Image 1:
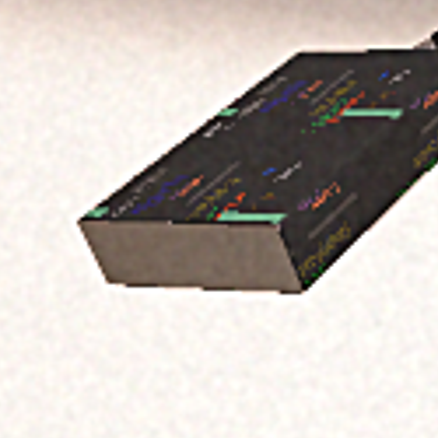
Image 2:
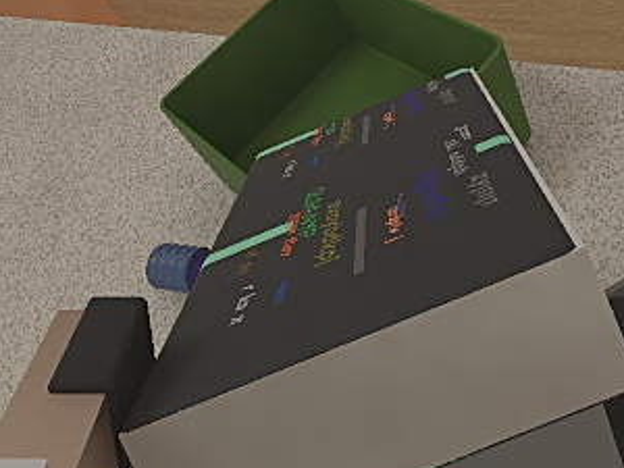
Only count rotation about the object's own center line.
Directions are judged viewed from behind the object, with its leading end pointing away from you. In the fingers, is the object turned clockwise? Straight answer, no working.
No
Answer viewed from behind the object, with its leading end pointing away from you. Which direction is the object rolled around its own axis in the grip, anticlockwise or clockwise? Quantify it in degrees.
23 degrees anticlockwise
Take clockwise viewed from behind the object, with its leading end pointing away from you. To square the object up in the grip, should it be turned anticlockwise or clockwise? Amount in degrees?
23 degrees clockwise
